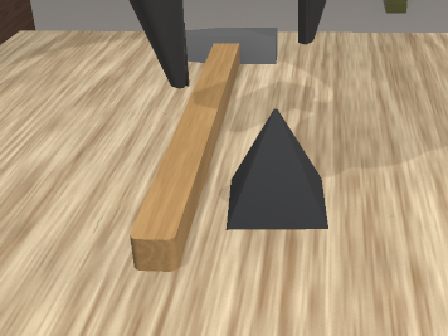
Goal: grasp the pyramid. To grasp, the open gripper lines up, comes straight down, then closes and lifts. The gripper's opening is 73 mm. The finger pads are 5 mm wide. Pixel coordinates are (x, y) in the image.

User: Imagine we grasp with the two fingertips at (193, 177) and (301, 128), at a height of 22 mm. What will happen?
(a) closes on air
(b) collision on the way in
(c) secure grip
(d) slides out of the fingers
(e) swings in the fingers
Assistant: d
